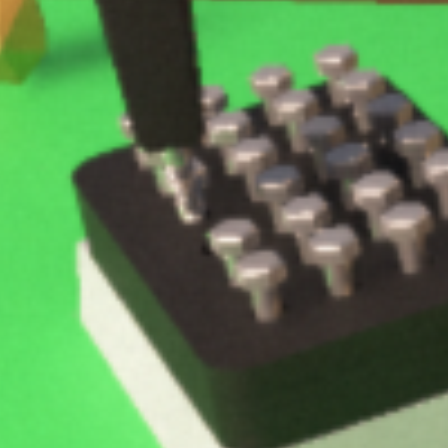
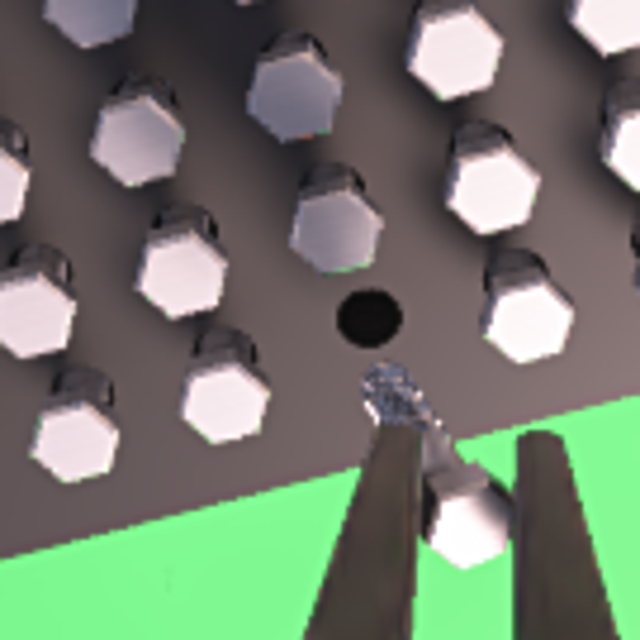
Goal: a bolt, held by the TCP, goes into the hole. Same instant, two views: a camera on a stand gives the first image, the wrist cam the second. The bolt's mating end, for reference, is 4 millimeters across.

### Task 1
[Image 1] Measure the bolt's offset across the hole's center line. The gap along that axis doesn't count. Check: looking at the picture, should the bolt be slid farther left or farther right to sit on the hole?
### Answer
Farther right
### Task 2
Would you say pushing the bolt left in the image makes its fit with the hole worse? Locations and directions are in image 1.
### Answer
Yes
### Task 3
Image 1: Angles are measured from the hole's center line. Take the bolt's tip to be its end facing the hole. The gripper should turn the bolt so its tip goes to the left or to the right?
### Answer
So the tip goes to the left.
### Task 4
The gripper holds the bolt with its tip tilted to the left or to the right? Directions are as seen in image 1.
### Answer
The tip is tilted to the right.
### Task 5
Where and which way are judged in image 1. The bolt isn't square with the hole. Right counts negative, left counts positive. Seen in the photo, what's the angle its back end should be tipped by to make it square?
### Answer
-3°
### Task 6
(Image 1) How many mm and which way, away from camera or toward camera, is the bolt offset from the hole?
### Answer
0.6 mm toward the camera.
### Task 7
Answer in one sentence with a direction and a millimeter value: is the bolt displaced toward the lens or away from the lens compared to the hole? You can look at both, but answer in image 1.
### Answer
It is displaced 0.6 mm toward the lens.
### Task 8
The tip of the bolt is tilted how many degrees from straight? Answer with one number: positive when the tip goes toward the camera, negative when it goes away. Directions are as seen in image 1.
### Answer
-14°
